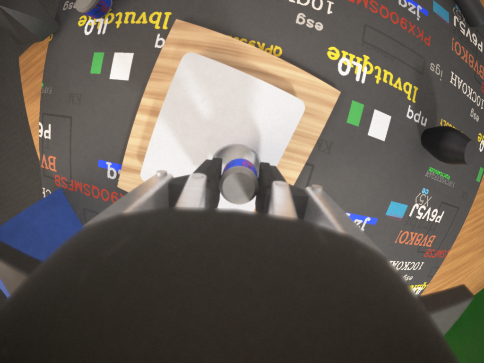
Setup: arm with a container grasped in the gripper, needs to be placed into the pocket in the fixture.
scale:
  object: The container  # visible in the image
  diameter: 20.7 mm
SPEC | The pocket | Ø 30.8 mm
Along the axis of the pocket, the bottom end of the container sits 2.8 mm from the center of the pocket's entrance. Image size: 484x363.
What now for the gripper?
It's lined up and straight, so slide it straight in.
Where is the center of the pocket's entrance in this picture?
(235, 169)
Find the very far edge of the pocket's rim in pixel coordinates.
(234, 192)
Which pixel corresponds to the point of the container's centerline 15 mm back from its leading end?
(239, 181)
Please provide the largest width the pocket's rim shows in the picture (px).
49
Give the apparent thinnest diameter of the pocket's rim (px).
47
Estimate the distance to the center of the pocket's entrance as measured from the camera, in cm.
14.2 cm
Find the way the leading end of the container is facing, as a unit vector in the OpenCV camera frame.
[0.02, -0.33, 0.94]
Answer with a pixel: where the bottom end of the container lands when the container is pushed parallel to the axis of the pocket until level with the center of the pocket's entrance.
(240, 172)
